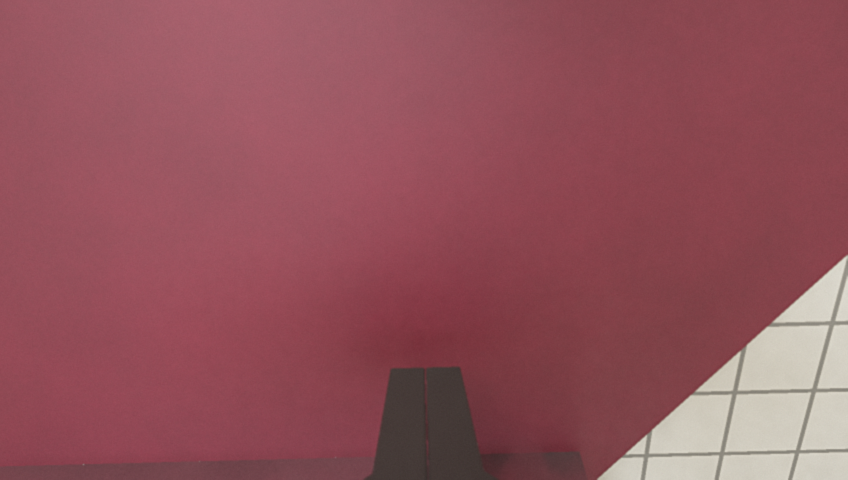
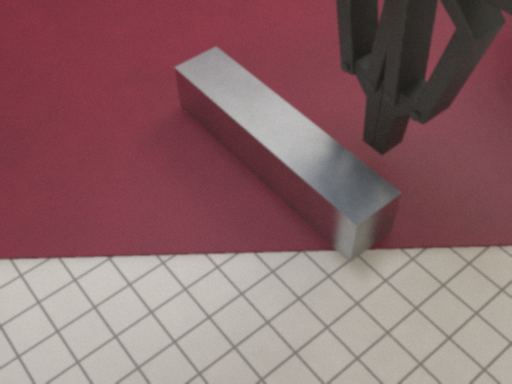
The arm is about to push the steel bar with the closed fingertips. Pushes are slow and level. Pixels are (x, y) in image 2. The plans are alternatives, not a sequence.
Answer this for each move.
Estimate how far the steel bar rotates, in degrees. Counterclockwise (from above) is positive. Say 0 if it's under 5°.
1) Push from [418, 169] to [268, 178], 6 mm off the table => -24
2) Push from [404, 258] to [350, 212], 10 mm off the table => 0
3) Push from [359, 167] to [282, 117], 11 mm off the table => 0
